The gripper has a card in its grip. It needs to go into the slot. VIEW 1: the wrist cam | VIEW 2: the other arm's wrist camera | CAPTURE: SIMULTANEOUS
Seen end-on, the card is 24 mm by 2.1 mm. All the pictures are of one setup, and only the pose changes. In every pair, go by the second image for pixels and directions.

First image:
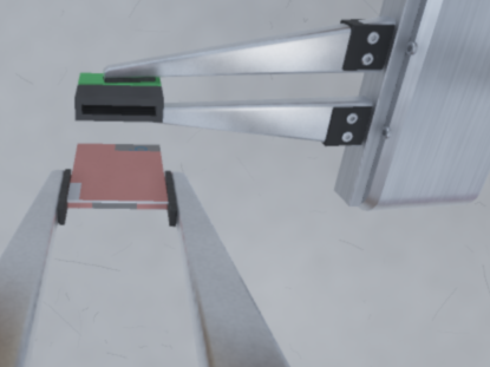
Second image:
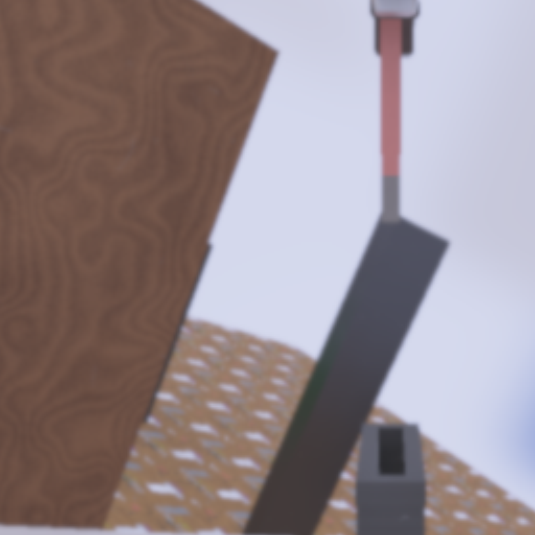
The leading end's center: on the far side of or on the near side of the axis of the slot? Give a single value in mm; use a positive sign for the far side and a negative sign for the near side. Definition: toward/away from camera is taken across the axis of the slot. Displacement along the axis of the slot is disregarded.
0
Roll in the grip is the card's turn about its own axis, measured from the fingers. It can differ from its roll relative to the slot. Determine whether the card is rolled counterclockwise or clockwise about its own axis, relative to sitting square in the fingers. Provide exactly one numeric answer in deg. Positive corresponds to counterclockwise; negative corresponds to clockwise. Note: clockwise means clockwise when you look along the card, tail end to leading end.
0
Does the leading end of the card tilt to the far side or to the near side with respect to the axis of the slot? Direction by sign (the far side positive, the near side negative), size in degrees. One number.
0
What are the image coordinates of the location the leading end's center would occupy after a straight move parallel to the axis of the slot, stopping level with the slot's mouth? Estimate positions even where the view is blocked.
(390, 449)

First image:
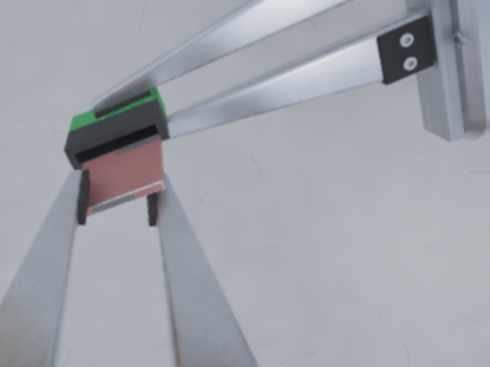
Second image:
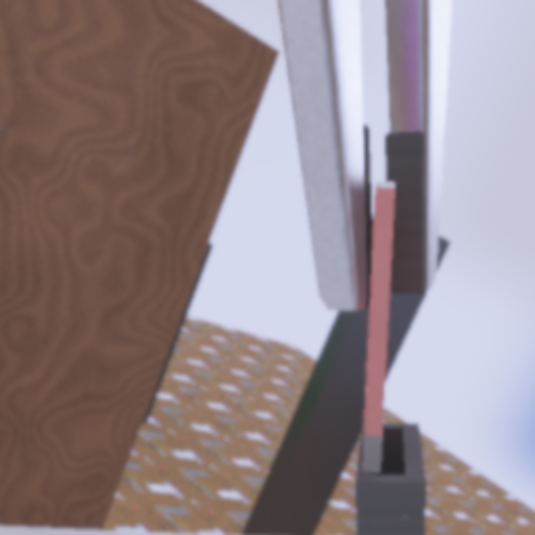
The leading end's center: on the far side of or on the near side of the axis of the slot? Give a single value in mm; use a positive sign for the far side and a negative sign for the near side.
-1
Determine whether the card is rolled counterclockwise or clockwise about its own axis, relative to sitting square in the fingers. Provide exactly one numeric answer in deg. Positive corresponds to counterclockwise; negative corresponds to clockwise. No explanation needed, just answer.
+25
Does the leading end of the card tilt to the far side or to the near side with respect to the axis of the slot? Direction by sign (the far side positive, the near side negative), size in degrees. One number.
0
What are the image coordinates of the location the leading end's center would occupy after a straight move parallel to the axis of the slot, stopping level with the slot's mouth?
(371, 450)
